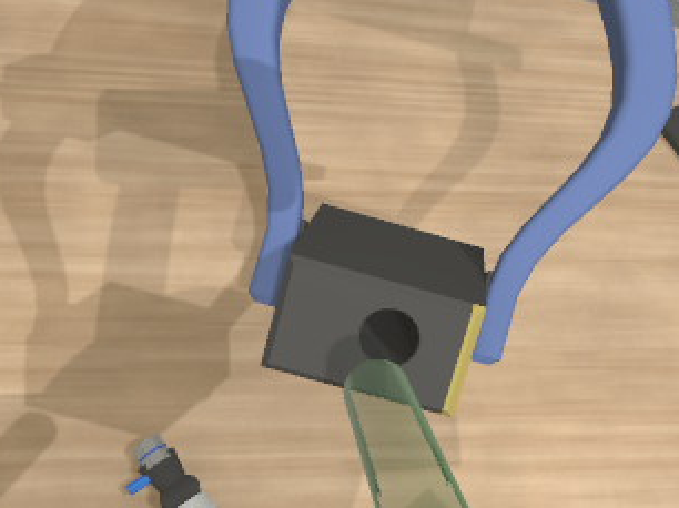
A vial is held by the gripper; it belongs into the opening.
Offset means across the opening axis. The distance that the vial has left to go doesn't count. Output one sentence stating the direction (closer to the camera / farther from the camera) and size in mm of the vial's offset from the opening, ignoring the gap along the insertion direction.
The vial is 2 mm closer to the camera.
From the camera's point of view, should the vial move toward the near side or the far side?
Toward the far side.
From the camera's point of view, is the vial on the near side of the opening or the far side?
The near side.
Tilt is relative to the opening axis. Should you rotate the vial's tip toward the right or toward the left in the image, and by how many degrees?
Toward the right, 11°
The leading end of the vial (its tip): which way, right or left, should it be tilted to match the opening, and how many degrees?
Right, 11°
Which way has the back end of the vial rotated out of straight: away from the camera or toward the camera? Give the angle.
Toward the camera, 5°
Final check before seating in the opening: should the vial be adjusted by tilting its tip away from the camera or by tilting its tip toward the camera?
It should be adjusted by tilting its tip 5° toward the camera.
